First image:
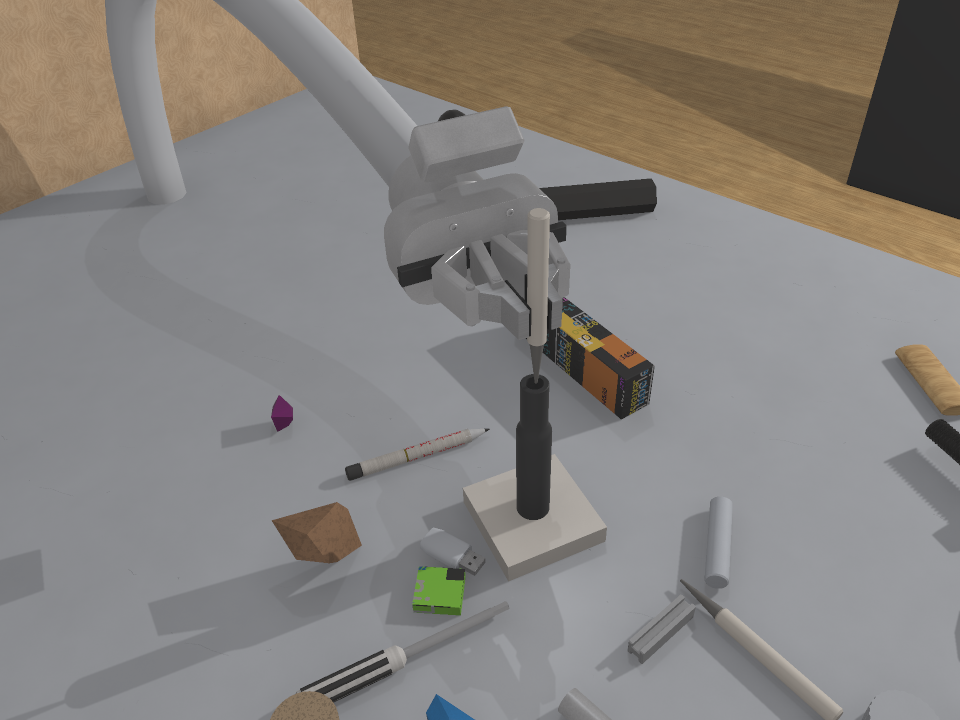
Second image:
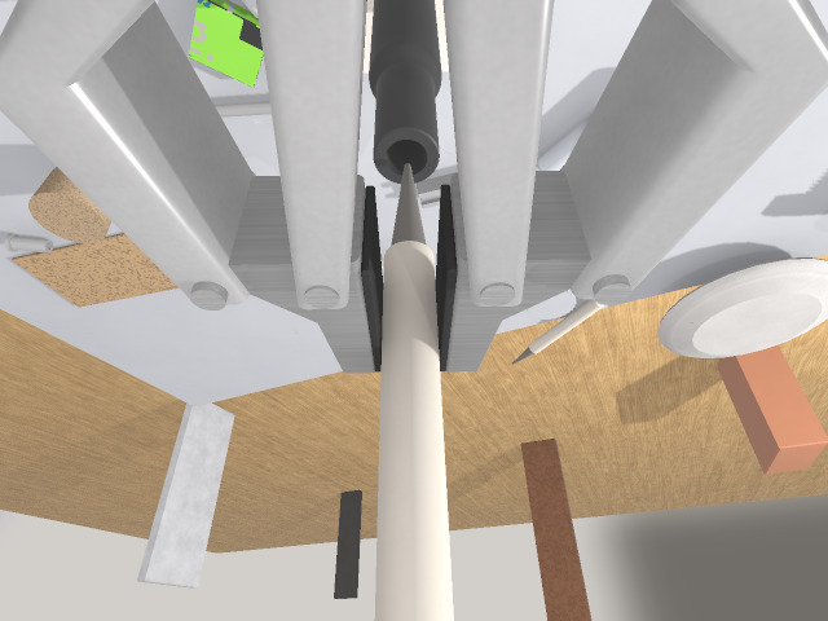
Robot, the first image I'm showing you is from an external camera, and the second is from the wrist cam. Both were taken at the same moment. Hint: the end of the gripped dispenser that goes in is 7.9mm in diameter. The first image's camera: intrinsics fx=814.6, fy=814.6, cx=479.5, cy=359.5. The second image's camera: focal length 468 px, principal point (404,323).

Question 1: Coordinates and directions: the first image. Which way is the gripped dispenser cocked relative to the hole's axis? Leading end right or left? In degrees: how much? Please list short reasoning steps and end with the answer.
Leading end at (536,382)
50 mm back along its center line: (537,309)
If it were straight, that would be at (537,309)
The difference has a component of 0.0 px left
At about 1.97 px/mm, that's 0.0 / 1.97 = 0.0 mm
Its rear end leans asin(0.0 / 50) = 0° that way
Answer: 0°
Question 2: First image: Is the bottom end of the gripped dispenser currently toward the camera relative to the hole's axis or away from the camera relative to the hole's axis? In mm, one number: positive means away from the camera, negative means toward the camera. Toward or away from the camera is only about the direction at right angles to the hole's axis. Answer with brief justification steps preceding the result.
The first image: leading end at (536,382), hole at (534,383)
The second image: leading end at (407,166), hole at (406,158)
Let g be the gap along the axis, d the offset away from the first image's camera, and s the offset to the right in the first image
s ≈ 0.8 mm
In the first image it looks 0.4 mm out along the axis: 0.74 g + 0.67 d = 0.4
In the second image it looks 1.7 mm out along the axis: 0.59 g - 0.72 d + 0.38 s = 1.7
Solving: g = 1.3 mm, d = -0.9 mm
Answer: -0.9
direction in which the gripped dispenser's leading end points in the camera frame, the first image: [0.03, 0.76, 0.65]
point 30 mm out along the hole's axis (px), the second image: (407,249)
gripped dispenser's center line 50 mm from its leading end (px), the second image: (410,339)
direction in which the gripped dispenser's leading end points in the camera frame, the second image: [-0.01, -0.82, 0.57]
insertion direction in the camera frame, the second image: [-0.01, -0.82, 0.57]
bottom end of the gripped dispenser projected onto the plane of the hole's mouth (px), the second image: (407,162)
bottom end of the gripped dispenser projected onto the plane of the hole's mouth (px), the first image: (536,384)
